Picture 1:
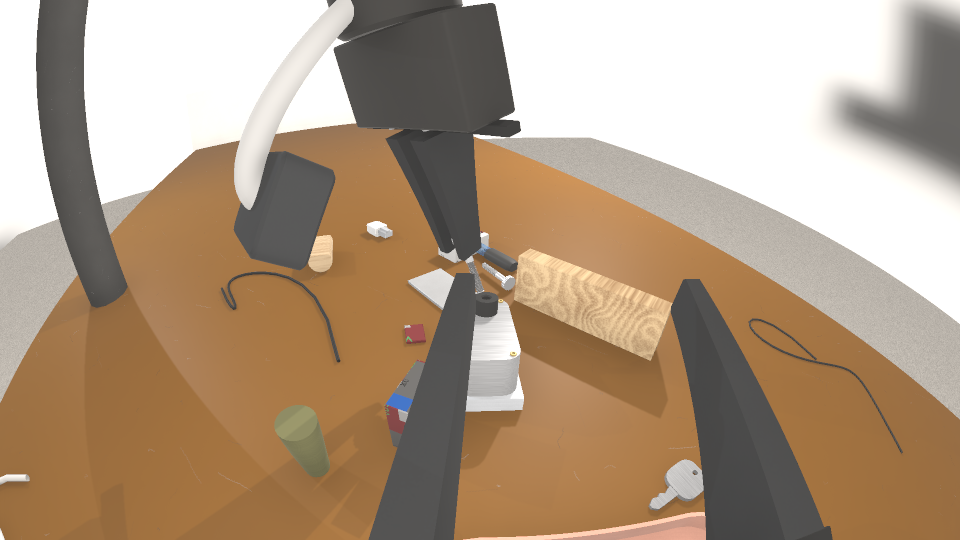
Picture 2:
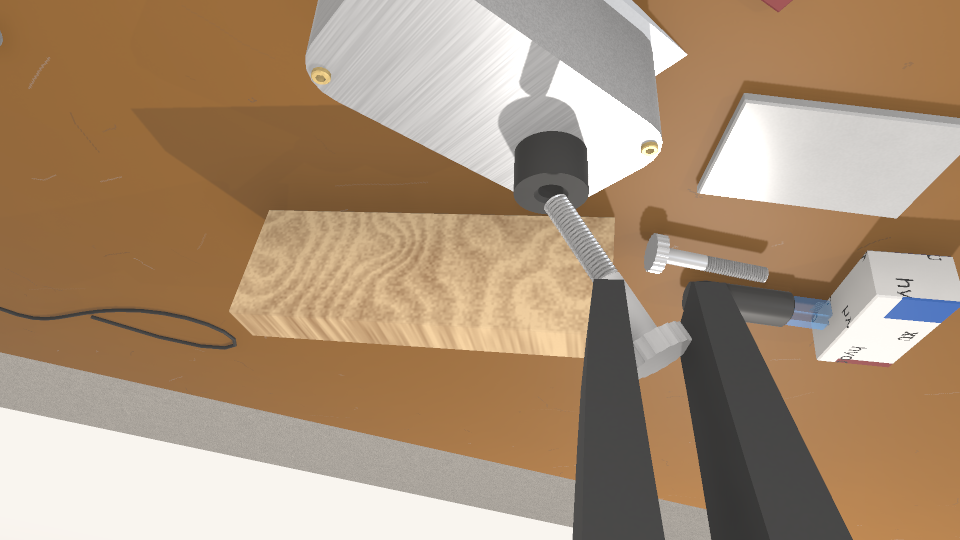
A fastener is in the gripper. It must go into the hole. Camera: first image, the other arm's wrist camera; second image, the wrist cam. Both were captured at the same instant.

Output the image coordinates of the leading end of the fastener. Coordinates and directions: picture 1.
(480, 292)
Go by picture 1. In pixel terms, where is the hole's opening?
(486, 297)
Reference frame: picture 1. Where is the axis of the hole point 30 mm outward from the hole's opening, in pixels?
(488, 258)
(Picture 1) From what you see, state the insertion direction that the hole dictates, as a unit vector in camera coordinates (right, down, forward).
[-0.04, 0.92, 0.38]
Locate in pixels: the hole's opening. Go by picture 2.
(551, 194)
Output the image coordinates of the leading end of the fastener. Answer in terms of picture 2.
(554, 202)
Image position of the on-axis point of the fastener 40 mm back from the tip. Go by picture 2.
(653, 347)
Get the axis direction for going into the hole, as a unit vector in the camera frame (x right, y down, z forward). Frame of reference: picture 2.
[0.05, -0.89, 0.45]
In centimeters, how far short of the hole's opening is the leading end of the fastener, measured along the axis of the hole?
0.57 cm
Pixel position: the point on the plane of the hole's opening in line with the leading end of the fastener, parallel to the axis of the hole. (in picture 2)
(554, 181)
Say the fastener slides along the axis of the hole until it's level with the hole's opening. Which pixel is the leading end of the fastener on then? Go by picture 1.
(480, 299)
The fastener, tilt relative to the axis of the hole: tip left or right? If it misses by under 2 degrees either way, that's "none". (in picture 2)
Left
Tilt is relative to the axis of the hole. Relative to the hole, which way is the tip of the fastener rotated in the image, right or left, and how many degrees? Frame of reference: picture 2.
Left, 29 degrees
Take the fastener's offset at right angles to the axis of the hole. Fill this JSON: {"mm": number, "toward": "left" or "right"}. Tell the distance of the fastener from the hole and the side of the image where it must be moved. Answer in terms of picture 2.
{"mm": 0.9, "toward": "left"}
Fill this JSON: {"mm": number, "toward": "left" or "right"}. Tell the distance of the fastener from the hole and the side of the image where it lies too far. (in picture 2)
{"mm": 0.9, "toward": "right"}
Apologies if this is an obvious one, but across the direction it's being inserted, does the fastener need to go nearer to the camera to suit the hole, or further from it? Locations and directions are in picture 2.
further
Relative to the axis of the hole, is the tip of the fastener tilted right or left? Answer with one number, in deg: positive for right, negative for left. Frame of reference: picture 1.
22
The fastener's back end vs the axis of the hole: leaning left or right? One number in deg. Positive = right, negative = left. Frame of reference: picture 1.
-22
